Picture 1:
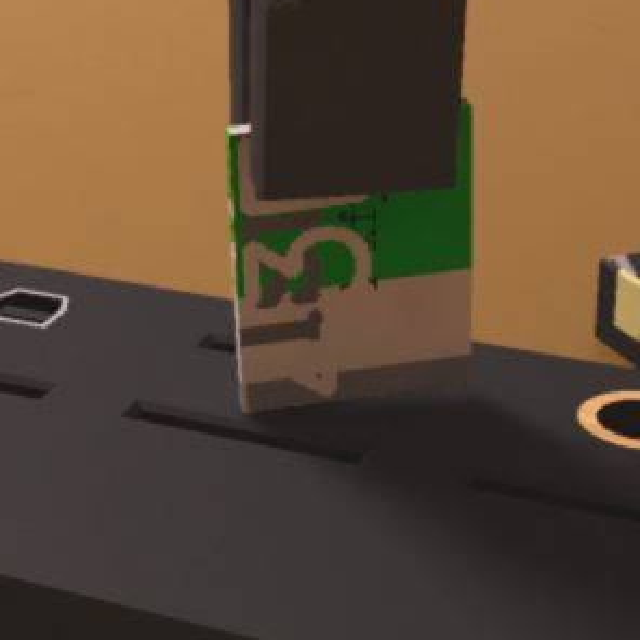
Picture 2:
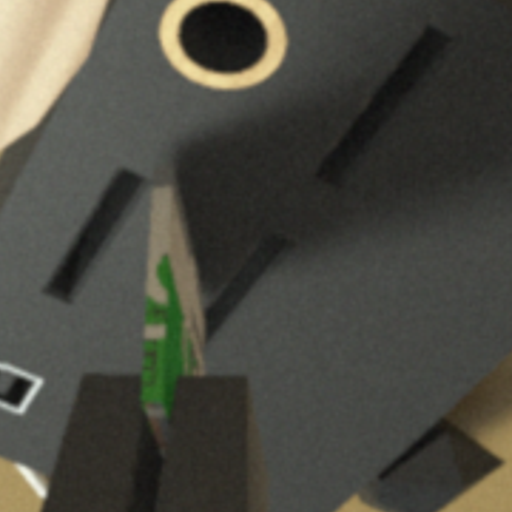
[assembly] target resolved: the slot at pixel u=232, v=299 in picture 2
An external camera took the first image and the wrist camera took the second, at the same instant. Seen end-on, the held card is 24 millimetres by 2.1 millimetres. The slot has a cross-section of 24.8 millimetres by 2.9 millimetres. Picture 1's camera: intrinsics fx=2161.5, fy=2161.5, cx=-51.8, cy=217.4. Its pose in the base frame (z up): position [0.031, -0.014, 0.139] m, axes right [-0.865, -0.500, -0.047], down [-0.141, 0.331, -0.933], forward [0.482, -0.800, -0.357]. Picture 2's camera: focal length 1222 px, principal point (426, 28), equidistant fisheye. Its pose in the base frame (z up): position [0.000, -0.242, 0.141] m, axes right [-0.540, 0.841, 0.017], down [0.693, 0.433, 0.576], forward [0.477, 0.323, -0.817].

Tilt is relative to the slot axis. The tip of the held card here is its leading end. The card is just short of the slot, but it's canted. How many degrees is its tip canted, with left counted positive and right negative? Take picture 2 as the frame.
+6°
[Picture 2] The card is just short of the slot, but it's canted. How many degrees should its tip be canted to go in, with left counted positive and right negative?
-6°
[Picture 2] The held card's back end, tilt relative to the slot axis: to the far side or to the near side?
far side
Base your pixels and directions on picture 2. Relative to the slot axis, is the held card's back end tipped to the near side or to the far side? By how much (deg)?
far side, 2°
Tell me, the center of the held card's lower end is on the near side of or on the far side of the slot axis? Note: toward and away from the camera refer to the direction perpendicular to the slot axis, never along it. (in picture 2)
near side
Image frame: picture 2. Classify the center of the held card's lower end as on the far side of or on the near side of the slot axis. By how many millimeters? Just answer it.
near side, 11 mm
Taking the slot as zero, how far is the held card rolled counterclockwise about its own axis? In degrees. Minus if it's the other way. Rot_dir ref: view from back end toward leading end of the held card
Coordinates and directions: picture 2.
34
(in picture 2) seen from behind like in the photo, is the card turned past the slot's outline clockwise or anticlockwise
anticlockwise
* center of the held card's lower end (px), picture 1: (355, 394)
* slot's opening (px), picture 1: (244, 431)
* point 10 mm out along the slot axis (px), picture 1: (244, 342)
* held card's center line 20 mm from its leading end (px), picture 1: (351, 224)
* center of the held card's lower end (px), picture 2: (180, 234)
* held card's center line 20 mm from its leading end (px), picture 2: (175, 371)
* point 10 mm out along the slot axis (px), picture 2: (224, 359)
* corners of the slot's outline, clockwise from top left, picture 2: (267, 236), (288, 245), (200, 354), (181, 346)
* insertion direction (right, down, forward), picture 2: [-0.02, -0.58, 0.82]
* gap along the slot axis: 1 mm
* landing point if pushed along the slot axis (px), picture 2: (181, 228)
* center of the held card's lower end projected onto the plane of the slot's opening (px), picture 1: (355, 403)
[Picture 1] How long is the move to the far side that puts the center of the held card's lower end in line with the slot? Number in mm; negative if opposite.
-7
